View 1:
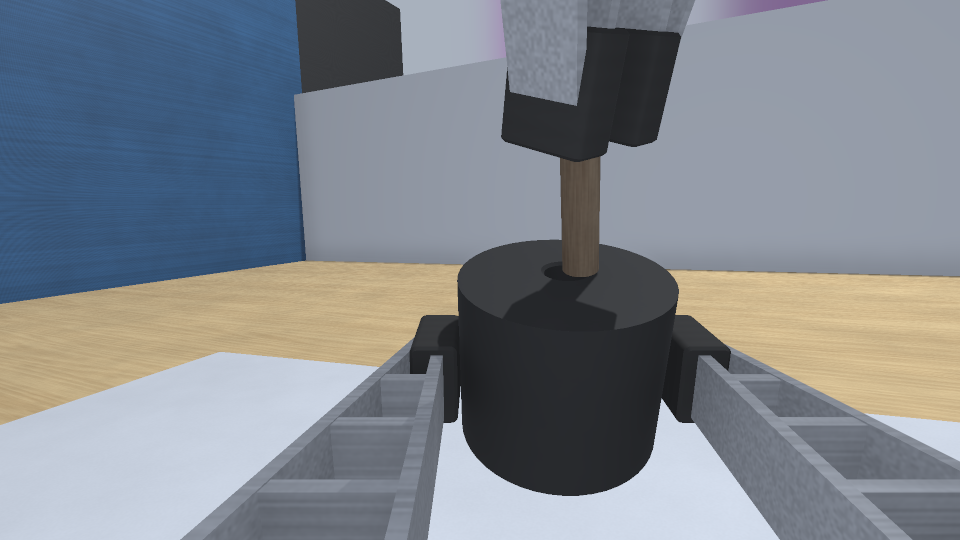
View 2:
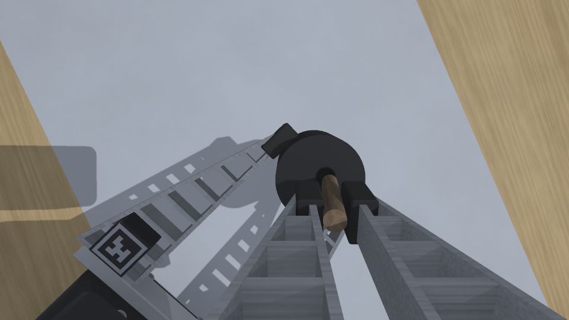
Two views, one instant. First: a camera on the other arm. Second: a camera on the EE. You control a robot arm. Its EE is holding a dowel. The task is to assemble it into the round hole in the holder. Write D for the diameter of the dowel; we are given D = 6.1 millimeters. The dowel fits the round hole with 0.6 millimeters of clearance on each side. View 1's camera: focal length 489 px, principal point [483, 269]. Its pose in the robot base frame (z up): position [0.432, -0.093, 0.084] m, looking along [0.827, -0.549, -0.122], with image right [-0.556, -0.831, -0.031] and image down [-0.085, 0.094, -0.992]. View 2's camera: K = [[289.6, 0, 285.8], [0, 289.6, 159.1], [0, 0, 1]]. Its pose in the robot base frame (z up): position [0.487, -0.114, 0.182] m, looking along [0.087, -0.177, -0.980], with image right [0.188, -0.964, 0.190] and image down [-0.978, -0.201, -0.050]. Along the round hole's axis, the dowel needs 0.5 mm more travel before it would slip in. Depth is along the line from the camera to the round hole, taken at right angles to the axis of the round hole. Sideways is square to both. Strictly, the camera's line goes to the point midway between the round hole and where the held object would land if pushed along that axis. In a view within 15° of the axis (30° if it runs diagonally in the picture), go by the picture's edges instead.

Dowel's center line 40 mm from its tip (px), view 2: [334, 217]
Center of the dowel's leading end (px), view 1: [580, 268]
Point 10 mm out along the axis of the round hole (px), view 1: [568, 214]

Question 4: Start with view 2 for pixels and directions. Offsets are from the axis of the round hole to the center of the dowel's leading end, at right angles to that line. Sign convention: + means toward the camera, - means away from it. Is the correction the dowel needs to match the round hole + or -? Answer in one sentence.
The correction is +.
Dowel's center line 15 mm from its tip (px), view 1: [580, 183]
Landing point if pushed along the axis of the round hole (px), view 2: [329, 181]

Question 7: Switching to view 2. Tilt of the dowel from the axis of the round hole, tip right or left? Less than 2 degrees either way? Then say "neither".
Right

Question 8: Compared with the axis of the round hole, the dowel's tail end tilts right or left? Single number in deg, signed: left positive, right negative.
5

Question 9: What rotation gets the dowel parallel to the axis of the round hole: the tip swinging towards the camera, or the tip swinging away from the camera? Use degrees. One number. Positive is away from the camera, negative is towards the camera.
-4
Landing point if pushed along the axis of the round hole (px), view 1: [580, 271]
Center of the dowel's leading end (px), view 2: [329, 182]
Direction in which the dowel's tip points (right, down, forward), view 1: [0.10, 0.88, 0.46]
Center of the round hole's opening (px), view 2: [325, 177]
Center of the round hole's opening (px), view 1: [565, 270]
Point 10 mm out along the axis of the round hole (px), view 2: [329, 183]
